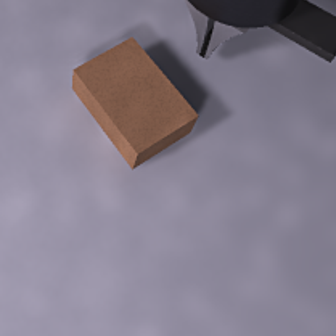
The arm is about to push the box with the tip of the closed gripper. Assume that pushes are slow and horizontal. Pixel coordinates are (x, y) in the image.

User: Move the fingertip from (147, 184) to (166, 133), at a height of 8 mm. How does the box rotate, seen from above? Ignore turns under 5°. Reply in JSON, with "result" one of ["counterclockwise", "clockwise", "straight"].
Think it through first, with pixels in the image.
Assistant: In the image, it goes mostly up.
The center of mass is at (132, 101).
The push's line passes right of the center of mass.
Pushing up, right of the center of mass, turns it counterclockwise.
Answer: {"result": "counterclockwise"}
